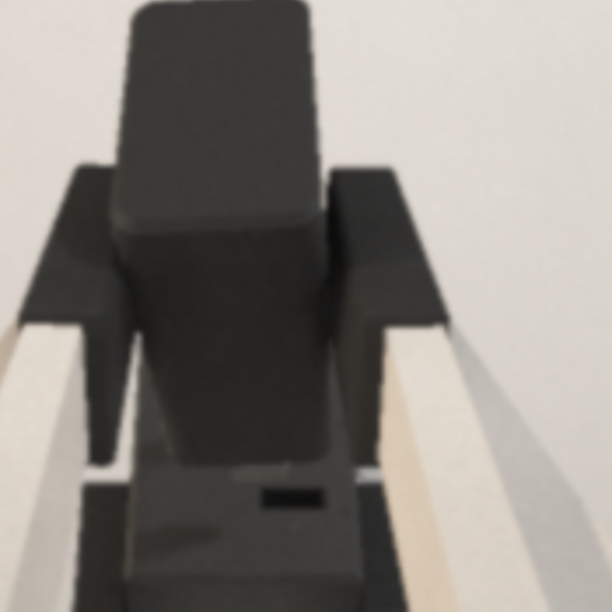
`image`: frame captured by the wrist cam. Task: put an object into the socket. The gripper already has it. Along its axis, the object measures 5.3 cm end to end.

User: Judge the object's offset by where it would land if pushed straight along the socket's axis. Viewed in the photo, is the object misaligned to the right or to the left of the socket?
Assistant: Left

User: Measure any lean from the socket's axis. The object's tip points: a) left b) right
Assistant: b

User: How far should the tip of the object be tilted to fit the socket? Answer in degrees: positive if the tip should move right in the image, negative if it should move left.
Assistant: -5°

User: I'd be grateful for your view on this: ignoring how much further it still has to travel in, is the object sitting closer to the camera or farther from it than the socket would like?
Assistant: closer
